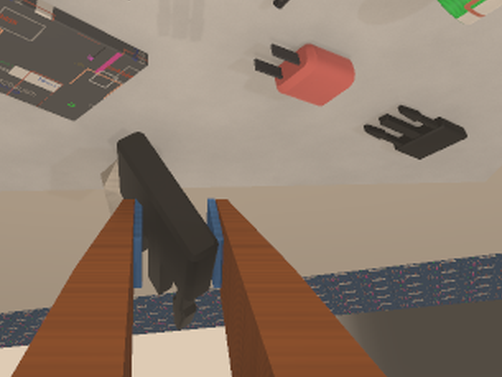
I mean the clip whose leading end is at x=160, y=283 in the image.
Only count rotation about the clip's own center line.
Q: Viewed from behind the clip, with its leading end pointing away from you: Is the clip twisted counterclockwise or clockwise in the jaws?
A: Counterclockwise
